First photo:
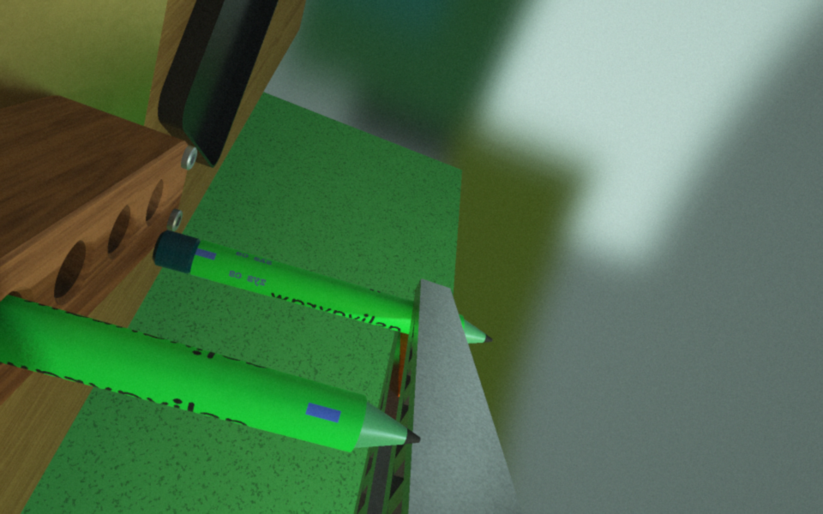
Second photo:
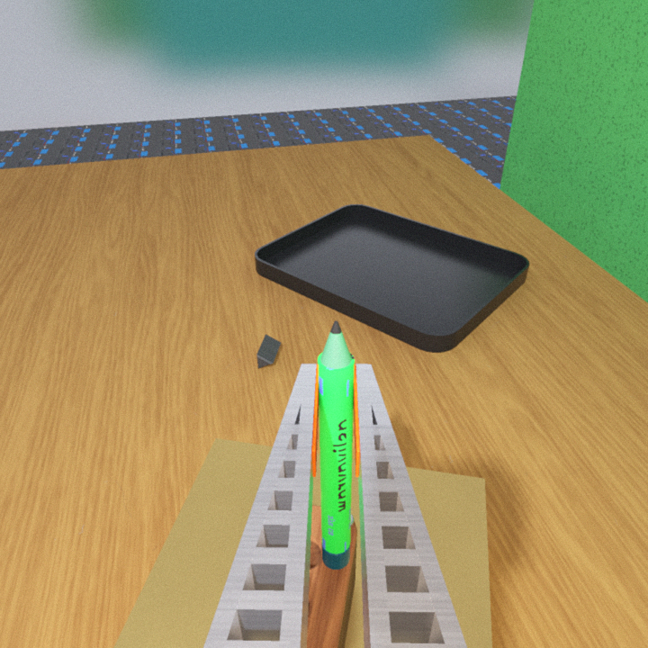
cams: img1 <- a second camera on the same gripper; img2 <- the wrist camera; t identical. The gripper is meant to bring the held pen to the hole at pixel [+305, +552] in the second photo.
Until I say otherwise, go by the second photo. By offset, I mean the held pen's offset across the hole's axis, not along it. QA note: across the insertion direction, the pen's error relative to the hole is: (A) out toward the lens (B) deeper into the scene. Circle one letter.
A
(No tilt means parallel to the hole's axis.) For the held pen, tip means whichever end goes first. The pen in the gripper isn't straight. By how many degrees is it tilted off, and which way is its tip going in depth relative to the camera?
3°, tip toward the camera
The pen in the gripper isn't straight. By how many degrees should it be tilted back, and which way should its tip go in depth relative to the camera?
3°, tip away from the camera
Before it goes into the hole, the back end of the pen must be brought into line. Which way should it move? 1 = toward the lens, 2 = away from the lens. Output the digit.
1
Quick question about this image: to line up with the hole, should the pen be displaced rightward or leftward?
It should be displaced leftward.
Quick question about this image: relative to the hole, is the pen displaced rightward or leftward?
It's displaced rightward.
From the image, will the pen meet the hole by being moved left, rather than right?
Yes
